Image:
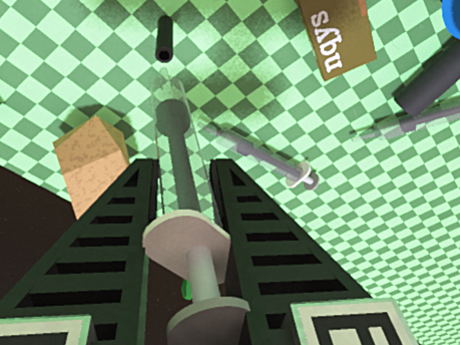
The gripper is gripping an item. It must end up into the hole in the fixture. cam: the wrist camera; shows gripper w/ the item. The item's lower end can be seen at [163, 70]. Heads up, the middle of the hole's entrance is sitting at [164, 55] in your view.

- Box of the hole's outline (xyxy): [158, 50, 169, 60]
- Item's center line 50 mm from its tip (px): [176, 140]
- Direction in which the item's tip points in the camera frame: [-0.20, -0.54, 0.82]
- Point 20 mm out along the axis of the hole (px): [163, 79]
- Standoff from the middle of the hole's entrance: 15.7 mm
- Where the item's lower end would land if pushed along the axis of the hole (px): [164, 52]
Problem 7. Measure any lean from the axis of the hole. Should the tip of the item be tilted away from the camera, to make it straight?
No
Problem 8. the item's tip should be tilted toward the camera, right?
yes
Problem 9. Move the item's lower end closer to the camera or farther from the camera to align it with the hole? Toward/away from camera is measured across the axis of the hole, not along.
Farther
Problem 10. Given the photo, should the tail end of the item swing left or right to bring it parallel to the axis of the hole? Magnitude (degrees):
Left, 5 degrees
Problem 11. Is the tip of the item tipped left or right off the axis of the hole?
Left
